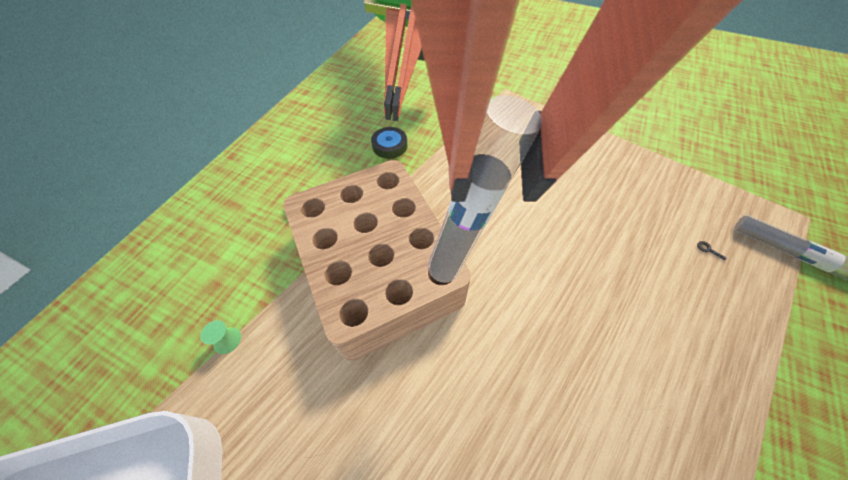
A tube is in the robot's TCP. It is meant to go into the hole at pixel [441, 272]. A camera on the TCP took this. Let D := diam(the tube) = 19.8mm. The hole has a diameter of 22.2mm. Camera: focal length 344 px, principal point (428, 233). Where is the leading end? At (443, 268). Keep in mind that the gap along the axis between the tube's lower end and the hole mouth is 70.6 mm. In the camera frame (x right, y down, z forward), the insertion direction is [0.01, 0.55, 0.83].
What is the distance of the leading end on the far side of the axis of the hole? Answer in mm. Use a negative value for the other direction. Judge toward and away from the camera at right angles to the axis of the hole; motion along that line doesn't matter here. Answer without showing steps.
-33.0
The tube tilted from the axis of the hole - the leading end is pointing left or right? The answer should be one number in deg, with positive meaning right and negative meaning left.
-11
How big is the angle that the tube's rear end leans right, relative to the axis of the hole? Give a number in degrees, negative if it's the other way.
11
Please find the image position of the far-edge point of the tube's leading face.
(444, 255)
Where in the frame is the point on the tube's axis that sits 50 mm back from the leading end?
(465, 220)
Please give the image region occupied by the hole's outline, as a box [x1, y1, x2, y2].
[428, 261, 454, 285]
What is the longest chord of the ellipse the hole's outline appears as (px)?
27 px
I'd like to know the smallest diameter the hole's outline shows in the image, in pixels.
24 px
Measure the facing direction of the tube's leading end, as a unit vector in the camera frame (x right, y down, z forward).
[-0.18, 0.55, 0.82]
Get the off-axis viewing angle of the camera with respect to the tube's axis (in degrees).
31 degrees
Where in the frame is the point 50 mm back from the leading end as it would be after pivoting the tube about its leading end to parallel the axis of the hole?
(446, 219)
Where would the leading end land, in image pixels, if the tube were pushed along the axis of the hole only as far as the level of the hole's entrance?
(440, 311)
